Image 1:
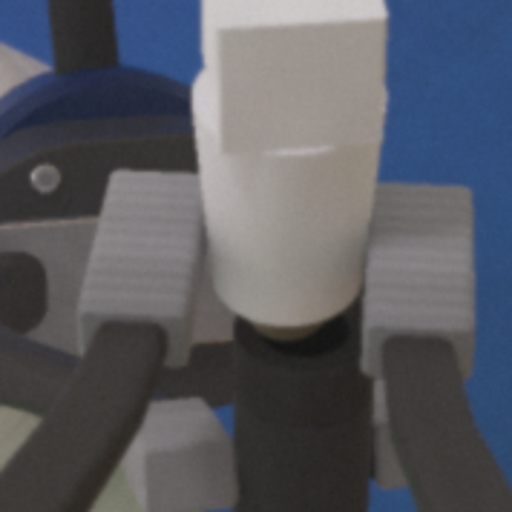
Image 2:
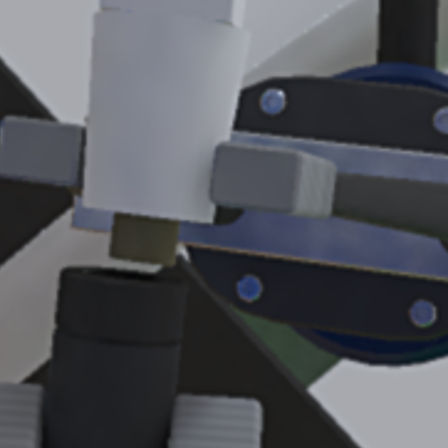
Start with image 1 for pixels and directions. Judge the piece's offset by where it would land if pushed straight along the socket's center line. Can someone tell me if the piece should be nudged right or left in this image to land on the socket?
It should be nudged right.

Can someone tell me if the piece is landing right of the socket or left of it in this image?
It's landing left of it.

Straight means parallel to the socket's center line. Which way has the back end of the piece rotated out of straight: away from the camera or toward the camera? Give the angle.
Toward the camera, 3°

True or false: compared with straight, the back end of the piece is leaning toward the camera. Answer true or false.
true

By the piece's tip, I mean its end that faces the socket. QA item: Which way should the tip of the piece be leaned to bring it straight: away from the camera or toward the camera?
The tip should be leaned 3° toward the camera.
